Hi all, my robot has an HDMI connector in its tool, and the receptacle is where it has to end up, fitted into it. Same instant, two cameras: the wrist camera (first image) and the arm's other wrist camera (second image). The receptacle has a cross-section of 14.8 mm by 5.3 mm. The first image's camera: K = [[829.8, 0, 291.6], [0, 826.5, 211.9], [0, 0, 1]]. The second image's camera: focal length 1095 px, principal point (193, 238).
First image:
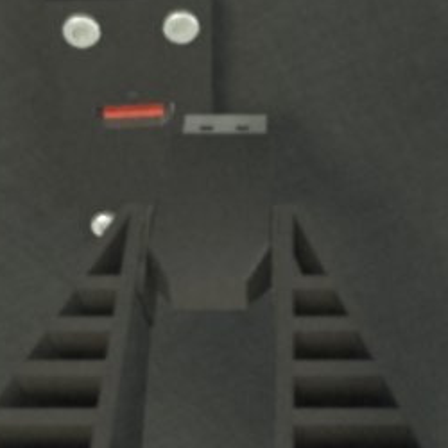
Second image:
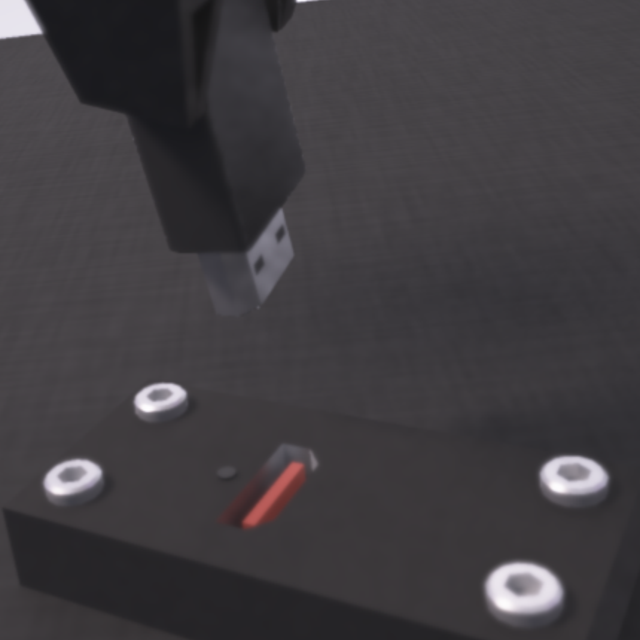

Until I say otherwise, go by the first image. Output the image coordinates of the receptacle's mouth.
(134, 116)

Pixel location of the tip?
(226, 124)

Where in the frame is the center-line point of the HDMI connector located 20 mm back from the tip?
(219, 195)

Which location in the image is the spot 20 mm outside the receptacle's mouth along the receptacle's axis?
(139, 184)

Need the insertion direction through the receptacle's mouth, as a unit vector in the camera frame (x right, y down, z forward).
[-0.18, -0.68, 0.71]

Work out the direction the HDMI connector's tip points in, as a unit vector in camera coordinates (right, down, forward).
[0.00, -0.65, 0.76]

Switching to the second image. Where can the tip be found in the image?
(260, 280)

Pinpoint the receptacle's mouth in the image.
(273, 485)

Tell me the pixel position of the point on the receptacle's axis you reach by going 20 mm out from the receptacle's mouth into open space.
(251, 308)

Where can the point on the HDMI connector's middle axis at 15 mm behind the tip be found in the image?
(227, 163)

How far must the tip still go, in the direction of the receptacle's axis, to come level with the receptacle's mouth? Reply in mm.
14.9 mm

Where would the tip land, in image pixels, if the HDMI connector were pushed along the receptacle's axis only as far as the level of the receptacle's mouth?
(274, 397)

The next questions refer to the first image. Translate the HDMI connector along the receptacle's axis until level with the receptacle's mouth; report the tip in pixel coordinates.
(217, 77)

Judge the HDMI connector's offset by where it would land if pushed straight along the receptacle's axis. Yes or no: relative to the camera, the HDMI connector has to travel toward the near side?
No

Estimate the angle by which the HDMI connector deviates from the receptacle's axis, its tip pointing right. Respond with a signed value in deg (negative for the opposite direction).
+10

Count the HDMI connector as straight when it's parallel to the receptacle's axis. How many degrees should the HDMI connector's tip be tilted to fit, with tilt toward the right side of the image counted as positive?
-10°

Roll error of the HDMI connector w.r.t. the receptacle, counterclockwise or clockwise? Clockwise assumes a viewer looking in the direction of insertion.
counterclockwise

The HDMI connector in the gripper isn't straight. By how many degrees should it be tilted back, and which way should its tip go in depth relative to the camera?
4°, tip toward the camera
